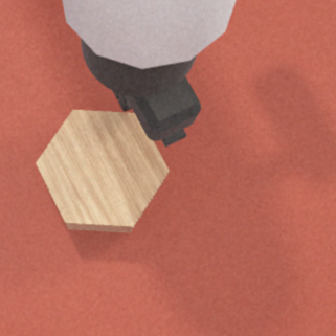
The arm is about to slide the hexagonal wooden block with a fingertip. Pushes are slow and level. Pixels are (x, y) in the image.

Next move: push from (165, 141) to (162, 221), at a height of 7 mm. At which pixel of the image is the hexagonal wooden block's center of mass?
(102, 173)

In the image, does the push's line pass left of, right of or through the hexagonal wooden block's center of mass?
Right of it

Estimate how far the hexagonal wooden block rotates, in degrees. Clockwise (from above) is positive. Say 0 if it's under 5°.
24
